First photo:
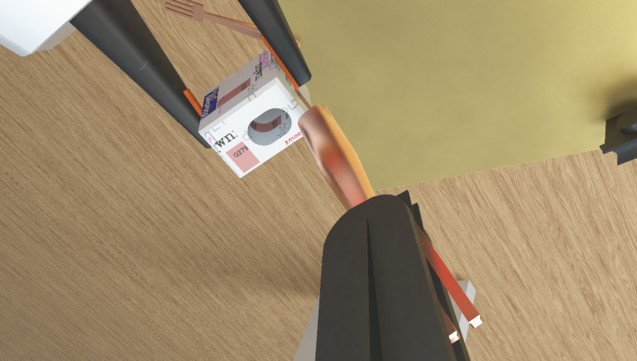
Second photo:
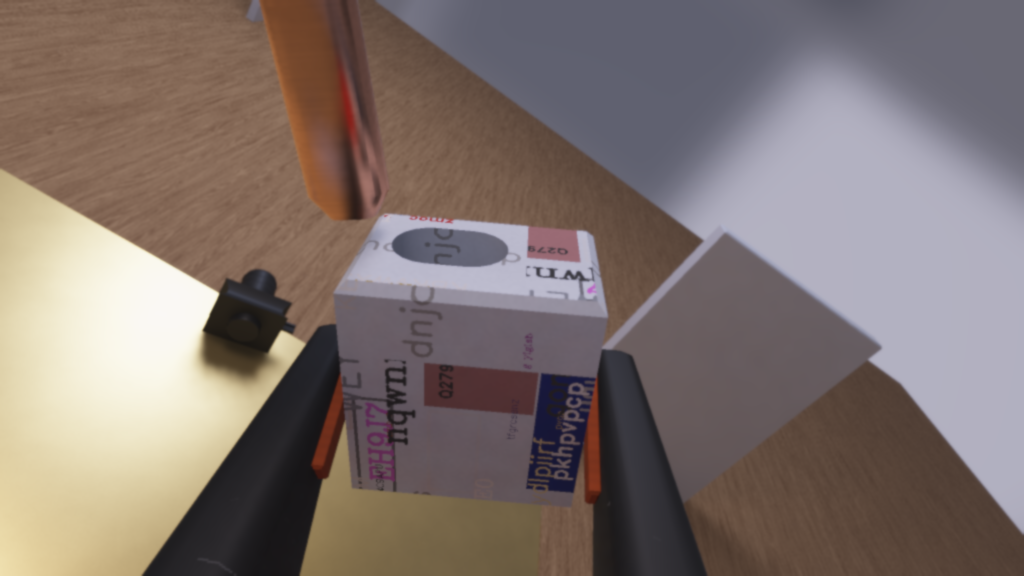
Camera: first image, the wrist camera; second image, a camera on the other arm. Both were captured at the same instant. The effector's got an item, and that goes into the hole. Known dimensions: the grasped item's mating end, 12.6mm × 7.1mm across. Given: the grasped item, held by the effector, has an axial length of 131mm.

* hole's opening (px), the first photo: [269, 127]
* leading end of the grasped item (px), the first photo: [311, 114]
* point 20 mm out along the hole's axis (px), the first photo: [270, 151]
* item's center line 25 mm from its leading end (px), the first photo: [324, 139]
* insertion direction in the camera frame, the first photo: [-0.09, -0.50, 0.86]
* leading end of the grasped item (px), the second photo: [354, 214]
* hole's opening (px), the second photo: [450, 246]
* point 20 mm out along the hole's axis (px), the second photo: [453, 113]
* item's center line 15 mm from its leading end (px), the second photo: [333, 118]
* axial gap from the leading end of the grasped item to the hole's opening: 2 mm
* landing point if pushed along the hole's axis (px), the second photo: [354, 225]
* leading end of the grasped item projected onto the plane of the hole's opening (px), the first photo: [310, 112]

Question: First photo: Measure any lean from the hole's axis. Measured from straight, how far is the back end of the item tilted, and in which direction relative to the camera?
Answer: 3.8°, toward the camera

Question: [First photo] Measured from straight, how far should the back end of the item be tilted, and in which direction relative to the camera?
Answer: 3.8°, away from the camera

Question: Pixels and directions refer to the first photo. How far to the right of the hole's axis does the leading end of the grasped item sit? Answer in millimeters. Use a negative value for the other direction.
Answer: 16

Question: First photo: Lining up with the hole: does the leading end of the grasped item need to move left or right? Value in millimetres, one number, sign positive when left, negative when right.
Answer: 16

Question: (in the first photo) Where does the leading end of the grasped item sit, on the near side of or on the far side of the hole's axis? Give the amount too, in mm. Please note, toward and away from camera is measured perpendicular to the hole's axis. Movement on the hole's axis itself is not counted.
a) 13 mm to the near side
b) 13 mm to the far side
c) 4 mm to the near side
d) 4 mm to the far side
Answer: c

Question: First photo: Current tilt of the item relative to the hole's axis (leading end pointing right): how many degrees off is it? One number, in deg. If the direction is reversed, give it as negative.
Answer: -6.7

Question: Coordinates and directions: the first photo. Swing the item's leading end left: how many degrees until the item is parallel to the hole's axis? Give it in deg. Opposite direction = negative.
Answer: -6.7
